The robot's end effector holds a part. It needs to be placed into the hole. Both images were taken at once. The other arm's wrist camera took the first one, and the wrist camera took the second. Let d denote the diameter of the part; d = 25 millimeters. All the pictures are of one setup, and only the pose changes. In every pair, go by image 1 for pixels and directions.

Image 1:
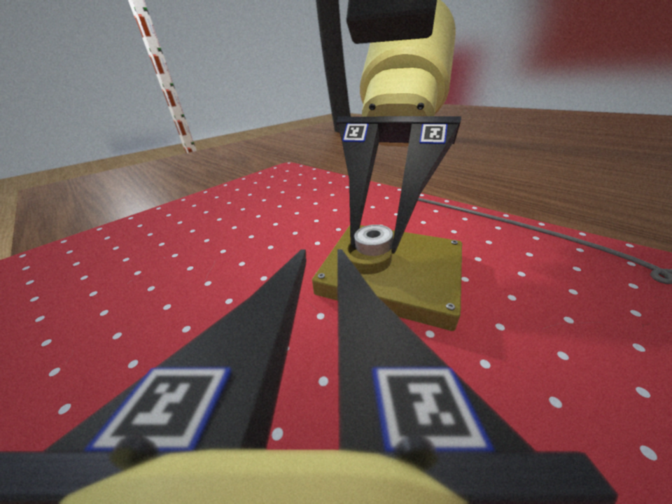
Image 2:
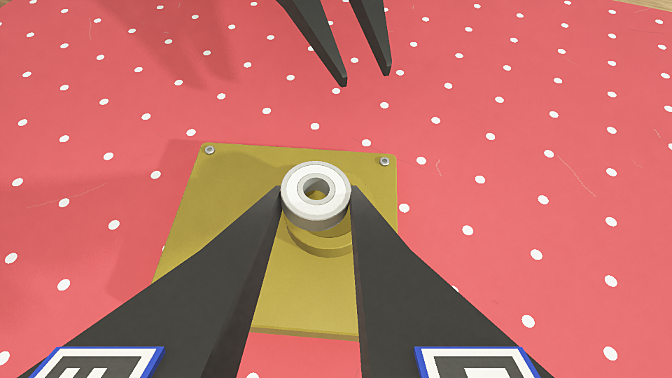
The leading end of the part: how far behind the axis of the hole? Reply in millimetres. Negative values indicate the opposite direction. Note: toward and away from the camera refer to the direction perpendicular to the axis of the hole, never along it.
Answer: -0.8
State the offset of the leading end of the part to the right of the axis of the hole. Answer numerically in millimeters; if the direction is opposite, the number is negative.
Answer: 5.1
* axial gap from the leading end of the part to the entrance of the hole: 3.7 mm

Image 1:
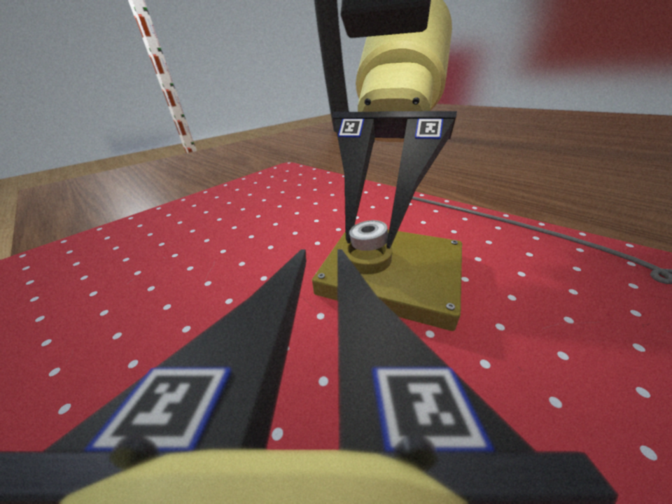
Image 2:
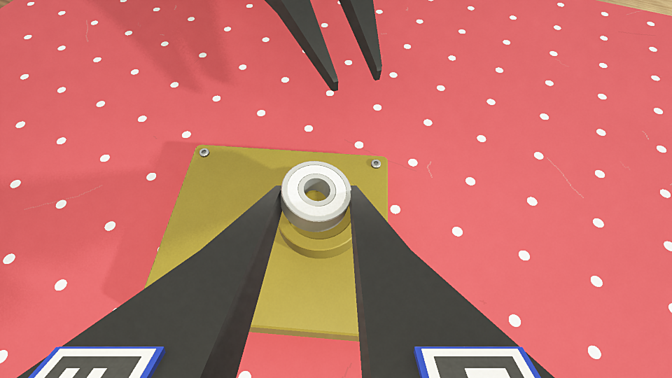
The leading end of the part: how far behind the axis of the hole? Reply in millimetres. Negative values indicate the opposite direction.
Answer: 0.4
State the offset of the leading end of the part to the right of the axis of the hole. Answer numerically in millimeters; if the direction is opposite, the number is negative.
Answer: 2.0
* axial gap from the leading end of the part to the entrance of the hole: 6.4 mm

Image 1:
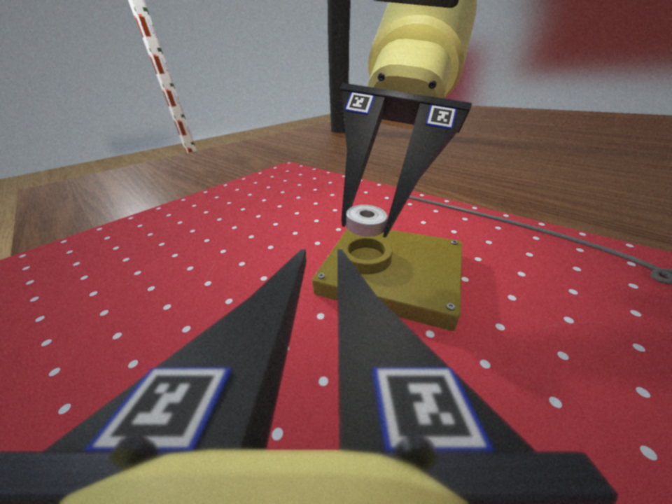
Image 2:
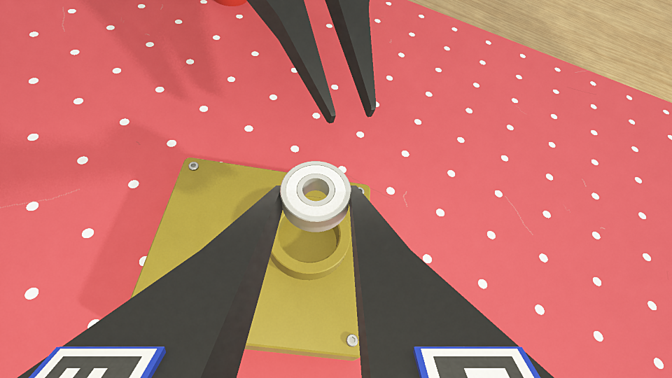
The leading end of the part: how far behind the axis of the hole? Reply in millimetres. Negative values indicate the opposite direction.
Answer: -3.4
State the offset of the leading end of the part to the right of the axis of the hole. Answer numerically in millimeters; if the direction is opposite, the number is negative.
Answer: -1.1
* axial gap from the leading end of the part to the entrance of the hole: 19.7 mm

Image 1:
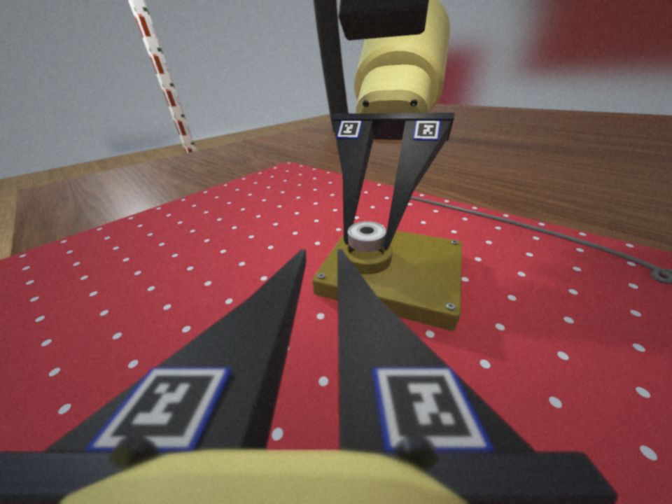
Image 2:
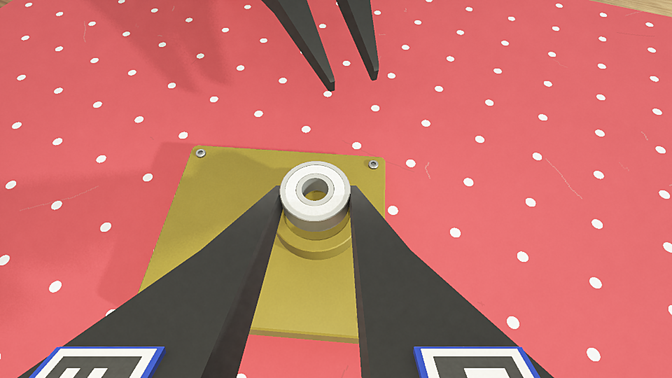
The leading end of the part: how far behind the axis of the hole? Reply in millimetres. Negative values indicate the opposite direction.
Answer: 0.0
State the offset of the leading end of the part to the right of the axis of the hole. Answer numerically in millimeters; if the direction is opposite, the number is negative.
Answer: 0.0
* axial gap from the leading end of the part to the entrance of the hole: 5.7 mm
